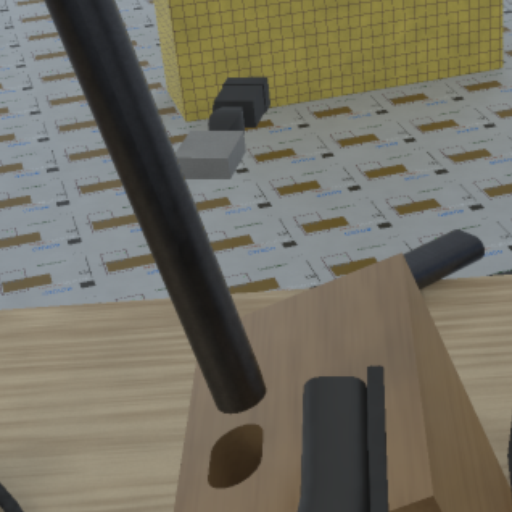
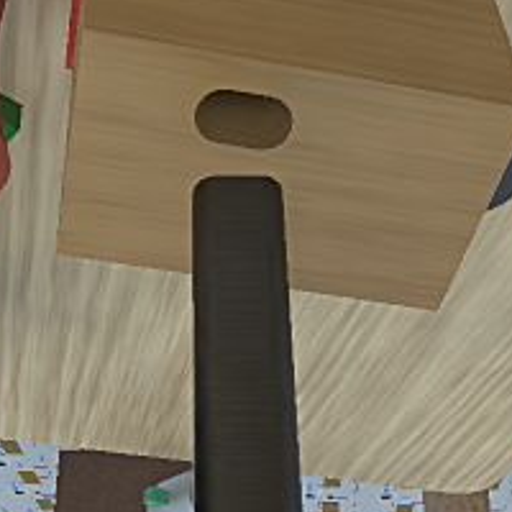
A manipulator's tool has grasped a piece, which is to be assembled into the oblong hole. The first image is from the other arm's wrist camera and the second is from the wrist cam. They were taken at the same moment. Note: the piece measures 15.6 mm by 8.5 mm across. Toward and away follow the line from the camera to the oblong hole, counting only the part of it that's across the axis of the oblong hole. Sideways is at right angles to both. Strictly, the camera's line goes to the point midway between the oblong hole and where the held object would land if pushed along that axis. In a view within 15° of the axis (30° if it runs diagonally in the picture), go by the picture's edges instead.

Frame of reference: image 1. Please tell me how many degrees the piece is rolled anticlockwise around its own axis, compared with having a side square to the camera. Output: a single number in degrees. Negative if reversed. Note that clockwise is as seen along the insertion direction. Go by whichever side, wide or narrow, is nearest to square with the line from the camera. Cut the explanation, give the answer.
-3.3
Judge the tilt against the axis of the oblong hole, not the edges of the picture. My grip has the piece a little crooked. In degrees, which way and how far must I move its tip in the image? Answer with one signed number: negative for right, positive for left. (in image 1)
-7.0°
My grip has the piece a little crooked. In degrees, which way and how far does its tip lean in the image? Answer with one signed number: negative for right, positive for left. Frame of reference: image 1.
7.0°
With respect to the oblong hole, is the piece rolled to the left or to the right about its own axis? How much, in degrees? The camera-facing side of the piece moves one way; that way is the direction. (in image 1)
right, 11.4 deg
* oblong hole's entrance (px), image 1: (235, 455)
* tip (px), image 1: (239, 388)
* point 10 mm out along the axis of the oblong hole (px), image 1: (208, 410)
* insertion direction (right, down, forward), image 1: [0.39, 0.76, 0.52]
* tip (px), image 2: (237, 194)
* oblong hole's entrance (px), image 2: (243, 120)
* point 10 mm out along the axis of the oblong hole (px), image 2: (246, 153)
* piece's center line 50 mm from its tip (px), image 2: (245, 429)
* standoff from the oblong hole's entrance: 11.9 mm
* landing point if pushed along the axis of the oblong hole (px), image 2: (234, 153)
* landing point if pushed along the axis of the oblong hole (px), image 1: (270, 442)
